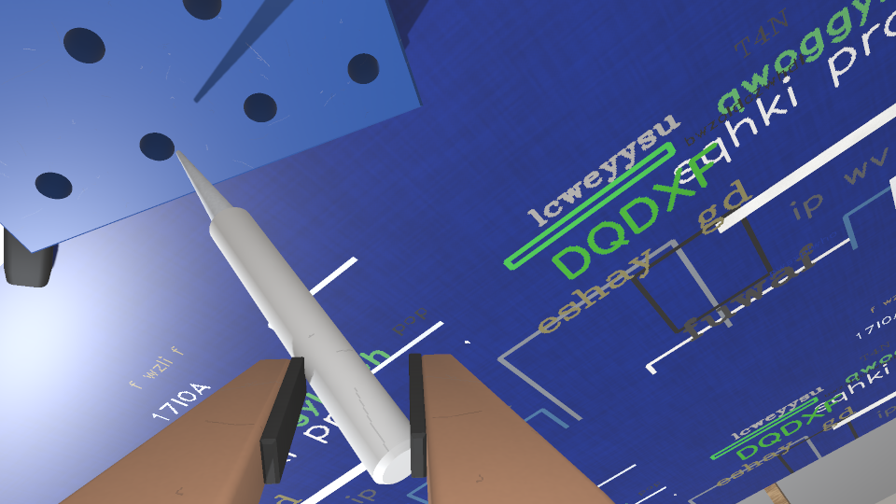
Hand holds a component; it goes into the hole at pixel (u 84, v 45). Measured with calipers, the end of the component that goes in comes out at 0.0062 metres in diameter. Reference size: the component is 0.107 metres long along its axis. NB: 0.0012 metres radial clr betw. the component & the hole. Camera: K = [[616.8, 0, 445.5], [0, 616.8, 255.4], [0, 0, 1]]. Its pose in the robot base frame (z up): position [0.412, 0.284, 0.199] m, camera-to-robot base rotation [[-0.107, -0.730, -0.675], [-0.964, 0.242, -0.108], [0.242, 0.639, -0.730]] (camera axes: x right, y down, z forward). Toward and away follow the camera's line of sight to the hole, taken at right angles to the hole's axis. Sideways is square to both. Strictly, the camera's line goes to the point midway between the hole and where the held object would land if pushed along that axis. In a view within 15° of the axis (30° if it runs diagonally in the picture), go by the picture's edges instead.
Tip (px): (178, 152)
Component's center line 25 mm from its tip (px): (212, 200)
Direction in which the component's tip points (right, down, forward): [-0.58, -0.54, 0.61]
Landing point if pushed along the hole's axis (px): (181, 134)
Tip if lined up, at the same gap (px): (76, 62)
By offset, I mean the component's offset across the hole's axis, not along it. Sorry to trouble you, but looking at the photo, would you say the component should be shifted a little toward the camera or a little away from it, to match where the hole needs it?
toward
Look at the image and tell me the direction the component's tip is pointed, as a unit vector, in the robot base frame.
[0.05, 0.36, -0.93]
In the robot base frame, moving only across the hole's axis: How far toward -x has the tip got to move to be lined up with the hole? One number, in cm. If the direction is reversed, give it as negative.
-2.72
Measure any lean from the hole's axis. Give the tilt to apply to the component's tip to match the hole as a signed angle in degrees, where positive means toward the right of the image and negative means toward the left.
+19°
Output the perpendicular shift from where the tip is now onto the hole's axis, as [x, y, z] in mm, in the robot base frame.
[27.2, 11.7, 0.0]
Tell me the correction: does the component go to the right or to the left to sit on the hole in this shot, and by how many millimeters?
To the left, 25.5 millimeters
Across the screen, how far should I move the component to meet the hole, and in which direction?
25.5 mm to the left
